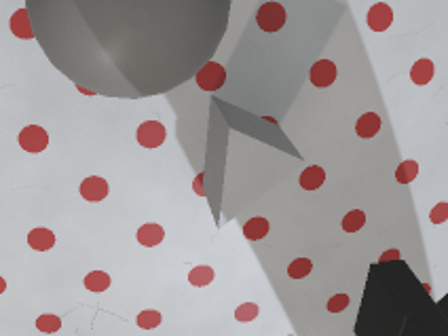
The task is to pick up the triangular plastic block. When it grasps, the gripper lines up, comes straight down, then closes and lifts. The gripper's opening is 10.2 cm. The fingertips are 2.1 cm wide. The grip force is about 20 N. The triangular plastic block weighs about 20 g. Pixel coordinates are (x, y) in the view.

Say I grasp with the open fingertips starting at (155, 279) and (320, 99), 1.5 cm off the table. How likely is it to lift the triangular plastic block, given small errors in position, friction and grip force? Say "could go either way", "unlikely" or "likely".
could go either way
